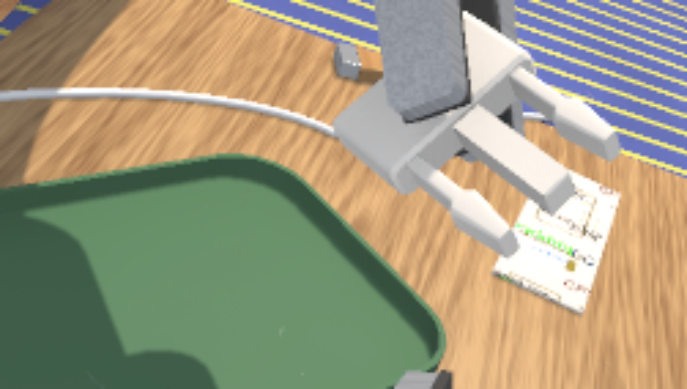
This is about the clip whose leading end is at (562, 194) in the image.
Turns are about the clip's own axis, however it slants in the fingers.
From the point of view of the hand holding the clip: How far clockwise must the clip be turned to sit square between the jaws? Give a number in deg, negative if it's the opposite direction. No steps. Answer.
18
